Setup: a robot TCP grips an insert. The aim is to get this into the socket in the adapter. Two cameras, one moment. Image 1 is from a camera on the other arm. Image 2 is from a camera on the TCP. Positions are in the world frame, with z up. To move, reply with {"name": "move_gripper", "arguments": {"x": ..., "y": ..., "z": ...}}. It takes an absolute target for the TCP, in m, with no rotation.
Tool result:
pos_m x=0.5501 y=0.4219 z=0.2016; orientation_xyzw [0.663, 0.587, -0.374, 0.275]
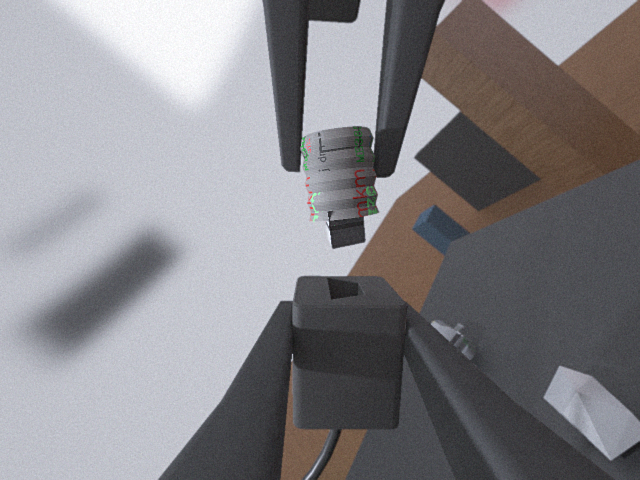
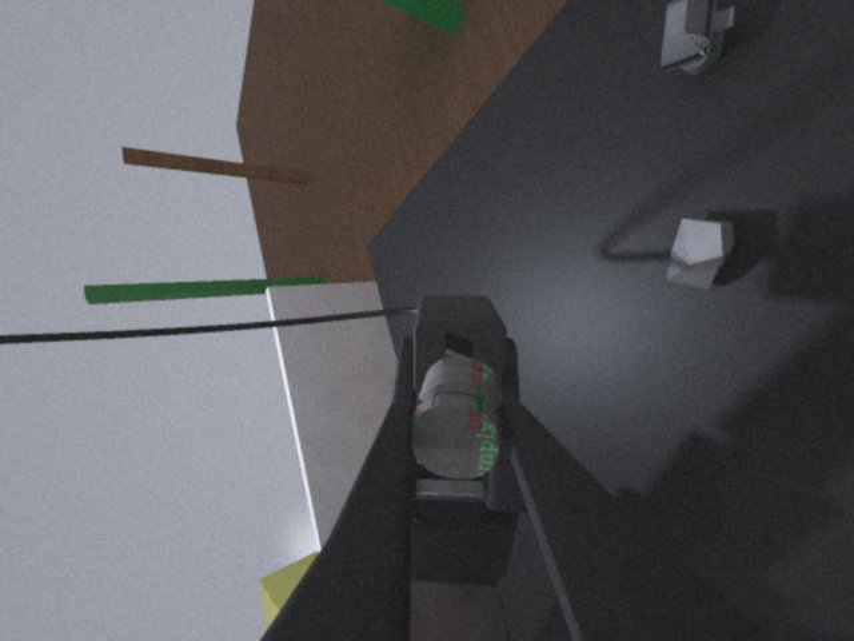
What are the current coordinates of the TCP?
x=0.5501 y=0.4219 z=0.2016
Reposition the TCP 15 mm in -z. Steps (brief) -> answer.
Now at x=0.5501 y=0.4219 z=0.2016
Move by x=0.0000 y=0.0000 z=-0.0150
x: 0.5501 + 0.0000 = 0.5501
y: 0.4219 + 0.0000 = 0.4219
z: 0.2016 - 0.0150 = 0.1866
=> {"name": "move_gripper", "arguments": {"x": 0.5501, "y": 0.4219, "z": 0.1866}}
